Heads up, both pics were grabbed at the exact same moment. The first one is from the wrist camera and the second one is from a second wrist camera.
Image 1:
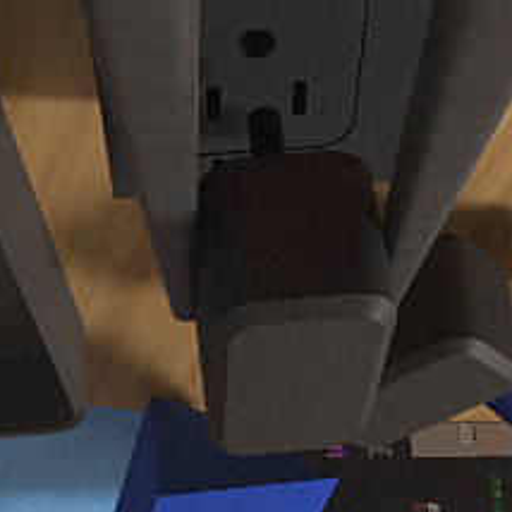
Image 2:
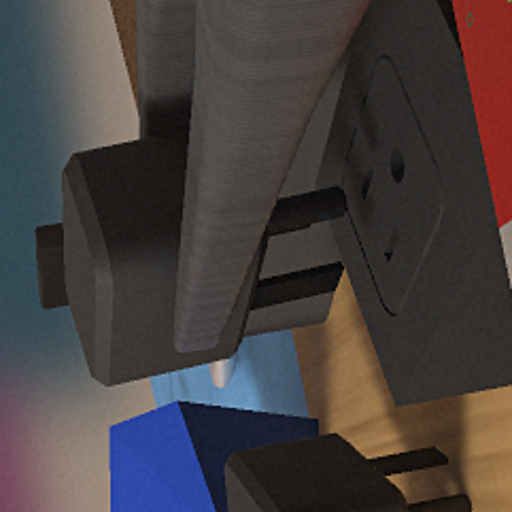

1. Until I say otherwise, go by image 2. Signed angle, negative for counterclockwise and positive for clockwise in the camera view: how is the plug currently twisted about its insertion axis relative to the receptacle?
2°
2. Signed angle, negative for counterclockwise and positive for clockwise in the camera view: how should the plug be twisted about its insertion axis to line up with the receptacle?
-2°
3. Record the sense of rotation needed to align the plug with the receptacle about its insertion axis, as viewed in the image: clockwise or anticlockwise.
anticlockwise
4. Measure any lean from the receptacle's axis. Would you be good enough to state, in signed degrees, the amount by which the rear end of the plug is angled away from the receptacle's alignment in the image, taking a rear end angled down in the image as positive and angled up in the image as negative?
+3°
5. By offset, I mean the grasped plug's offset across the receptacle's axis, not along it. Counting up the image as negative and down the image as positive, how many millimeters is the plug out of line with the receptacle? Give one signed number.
+4 mm
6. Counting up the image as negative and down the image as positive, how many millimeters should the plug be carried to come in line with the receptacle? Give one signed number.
-4 mm
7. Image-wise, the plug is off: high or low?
Low
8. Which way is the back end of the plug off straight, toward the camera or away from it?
Toward the camera, by 2°.
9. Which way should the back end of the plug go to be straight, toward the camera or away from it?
Away from the camera, by 2°.
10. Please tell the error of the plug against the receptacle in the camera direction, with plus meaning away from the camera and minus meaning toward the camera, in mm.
+4 mm
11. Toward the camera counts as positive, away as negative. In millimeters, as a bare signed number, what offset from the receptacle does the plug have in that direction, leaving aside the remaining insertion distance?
-4
